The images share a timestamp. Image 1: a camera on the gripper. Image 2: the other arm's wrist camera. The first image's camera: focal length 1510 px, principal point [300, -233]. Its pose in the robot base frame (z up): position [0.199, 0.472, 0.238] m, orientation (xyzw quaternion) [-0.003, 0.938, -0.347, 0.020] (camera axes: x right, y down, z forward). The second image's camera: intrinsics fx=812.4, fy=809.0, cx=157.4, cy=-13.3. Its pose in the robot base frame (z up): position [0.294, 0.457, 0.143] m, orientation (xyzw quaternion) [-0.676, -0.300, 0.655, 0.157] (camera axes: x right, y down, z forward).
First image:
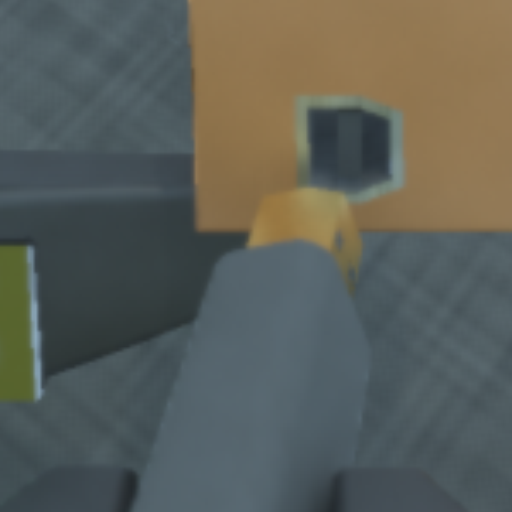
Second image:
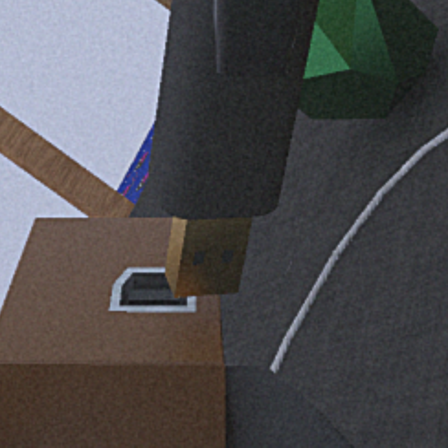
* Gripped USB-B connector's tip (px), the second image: [197, 276]
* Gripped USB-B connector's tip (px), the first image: [315, 224]
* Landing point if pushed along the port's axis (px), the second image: [197, 303]
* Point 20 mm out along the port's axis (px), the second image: [151, 141]
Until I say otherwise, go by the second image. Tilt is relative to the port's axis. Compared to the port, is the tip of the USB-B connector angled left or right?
Left.
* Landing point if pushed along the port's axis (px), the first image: [316, 205]
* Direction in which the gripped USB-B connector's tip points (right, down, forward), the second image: [-0.12, 0.94, 0.33]
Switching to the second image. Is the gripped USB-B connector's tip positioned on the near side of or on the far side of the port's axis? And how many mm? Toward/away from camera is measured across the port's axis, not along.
3.2 mm to the near side
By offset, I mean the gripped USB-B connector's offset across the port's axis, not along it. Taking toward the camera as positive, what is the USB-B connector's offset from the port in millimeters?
3.2 mm
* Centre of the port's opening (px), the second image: [153, 288]
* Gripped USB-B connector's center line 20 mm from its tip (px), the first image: [276, 381]
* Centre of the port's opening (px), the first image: [349, 149]
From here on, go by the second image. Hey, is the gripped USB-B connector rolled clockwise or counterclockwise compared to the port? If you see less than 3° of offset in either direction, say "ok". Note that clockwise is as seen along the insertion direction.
Counterclockwise
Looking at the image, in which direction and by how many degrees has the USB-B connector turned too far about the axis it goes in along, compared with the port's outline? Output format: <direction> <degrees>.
counterclockwise 16.7
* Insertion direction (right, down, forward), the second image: [0.02, 0.98, 0.20]
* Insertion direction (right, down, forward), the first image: [0.04, -0.19, 0.98]
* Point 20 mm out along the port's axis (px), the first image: [348, 260]
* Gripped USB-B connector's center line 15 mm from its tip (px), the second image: [215, 170]
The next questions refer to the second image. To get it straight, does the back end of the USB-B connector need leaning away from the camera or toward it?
Away from the camera
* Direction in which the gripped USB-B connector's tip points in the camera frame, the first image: [0.16, -0.32, 0.93]
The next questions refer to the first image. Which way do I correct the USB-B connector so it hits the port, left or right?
right
